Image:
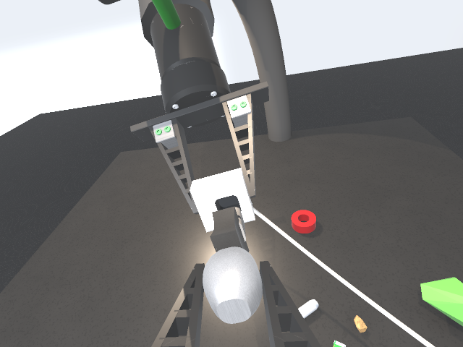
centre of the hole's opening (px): (228,206)
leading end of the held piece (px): (230,218)
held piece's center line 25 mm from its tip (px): (231,240)
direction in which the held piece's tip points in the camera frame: [-0.03, -0.43, 0.90]
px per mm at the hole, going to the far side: 1.1
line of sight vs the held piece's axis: 34.5 deg
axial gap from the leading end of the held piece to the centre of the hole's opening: 17.4 mm
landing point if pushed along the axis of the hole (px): (230,205)

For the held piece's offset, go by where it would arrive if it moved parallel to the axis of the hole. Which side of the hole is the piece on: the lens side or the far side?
the lens side

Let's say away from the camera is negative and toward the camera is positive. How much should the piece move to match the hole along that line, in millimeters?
-1.4 mm

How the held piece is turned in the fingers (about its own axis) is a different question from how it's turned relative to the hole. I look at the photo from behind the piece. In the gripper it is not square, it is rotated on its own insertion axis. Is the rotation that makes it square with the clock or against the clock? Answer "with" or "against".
with

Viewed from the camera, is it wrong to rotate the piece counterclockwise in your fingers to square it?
Yes

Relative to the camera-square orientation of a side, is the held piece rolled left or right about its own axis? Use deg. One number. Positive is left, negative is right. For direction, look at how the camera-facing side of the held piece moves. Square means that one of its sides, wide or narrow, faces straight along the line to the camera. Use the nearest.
14.4
